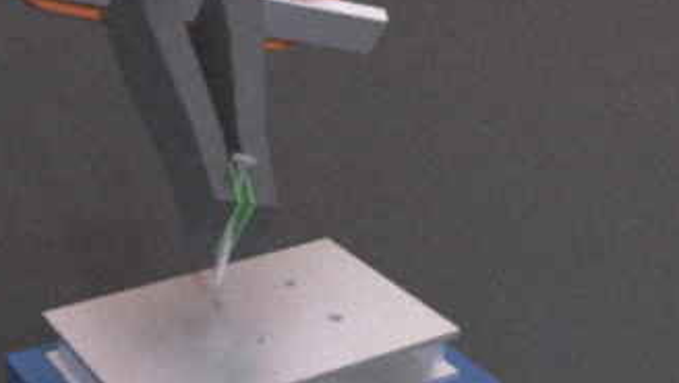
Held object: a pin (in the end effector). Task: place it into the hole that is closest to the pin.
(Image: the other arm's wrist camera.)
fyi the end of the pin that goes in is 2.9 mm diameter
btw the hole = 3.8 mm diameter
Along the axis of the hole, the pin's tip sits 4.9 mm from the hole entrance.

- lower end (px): (215, 287)
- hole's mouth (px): (215, 303)
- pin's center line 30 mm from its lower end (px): (241, 173)
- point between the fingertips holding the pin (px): (233, 229)
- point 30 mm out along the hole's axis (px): (212, 194)
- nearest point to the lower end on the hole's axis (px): (214, 286)
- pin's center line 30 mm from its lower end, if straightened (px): (212, 176)
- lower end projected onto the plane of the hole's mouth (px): (215, 304)
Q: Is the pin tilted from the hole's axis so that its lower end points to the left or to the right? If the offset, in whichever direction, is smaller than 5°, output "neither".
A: left
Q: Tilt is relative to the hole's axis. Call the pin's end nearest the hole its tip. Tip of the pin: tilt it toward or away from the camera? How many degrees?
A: Away, 9°
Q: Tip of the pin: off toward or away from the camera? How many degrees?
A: Toward, 9°
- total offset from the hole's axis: 0.05 cm
